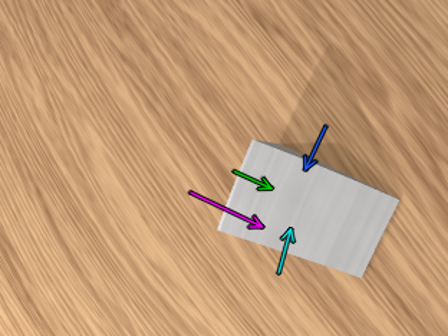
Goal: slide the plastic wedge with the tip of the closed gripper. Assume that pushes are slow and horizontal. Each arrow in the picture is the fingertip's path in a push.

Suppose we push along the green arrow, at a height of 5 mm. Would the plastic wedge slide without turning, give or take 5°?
Yes.
